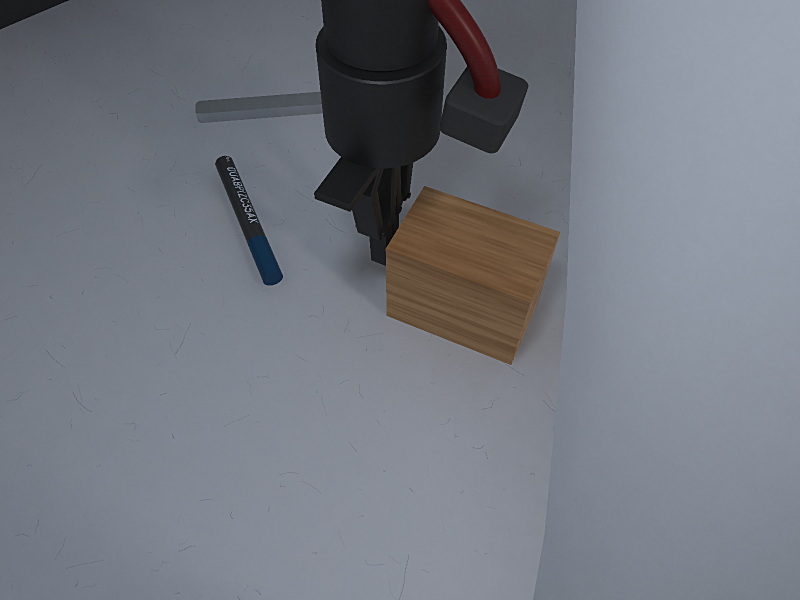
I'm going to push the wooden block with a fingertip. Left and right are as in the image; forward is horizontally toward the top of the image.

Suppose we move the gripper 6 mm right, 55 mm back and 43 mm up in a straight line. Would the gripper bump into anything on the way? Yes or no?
Yes
